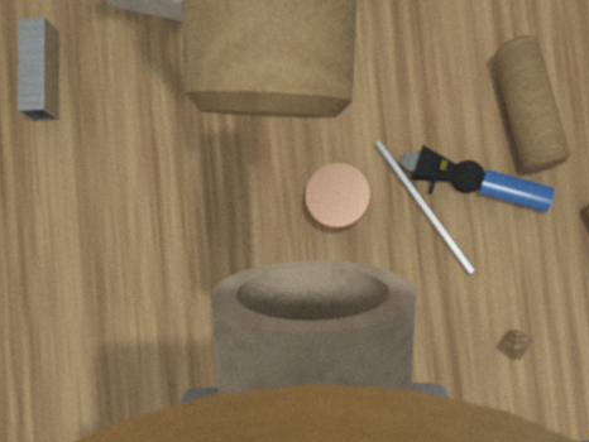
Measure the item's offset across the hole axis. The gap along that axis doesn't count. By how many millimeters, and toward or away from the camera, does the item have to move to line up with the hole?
4.8 mm away from the camera.

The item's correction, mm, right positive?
5.5 mm

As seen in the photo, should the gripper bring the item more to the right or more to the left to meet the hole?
It should bring it more to the right.

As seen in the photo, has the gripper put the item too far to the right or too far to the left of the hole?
It has put it too far to the left.

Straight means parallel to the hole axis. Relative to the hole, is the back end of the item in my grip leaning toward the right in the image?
Yes

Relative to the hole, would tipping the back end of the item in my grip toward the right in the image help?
No

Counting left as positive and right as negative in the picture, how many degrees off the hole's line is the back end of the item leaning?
-3°

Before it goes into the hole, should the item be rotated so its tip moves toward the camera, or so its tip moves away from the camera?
It should be rotated so its tip moves away from the camera.

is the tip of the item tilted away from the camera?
no
